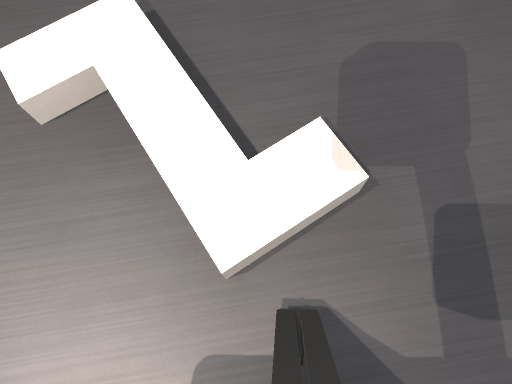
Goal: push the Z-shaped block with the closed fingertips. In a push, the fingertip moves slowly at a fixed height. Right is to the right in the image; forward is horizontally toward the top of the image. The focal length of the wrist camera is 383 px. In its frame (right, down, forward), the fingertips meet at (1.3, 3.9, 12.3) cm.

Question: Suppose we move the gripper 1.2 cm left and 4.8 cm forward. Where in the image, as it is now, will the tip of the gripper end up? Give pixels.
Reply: (258, 176)

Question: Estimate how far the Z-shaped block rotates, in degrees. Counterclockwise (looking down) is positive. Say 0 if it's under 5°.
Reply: 8

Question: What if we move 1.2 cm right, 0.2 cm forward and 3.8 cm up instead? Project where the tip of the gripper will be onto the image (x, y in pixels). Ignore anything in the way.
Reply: (359, 299)

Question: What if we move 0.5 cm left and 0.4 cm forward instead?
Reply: (281, 300)

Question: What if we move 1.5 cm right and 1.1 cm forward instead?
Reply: (339, 279)
